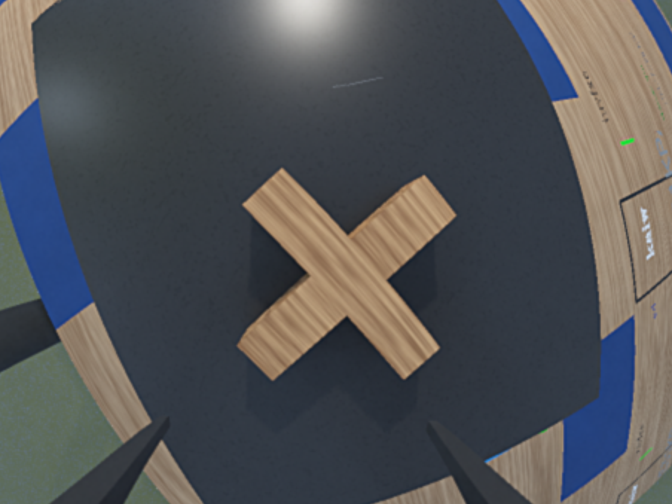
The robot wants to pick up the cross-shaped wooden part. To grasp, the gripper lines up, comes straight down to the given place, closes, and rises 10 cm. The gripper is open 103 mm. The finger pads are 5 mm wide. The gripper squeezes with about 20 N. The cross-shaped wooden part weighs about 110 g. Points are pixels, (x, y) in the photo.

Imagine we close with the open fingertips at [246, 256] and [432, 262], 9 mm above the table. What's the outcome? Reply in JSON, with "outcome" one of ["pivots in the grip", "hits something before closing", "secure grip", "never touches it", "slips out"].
{"outcome": "secure grip"}
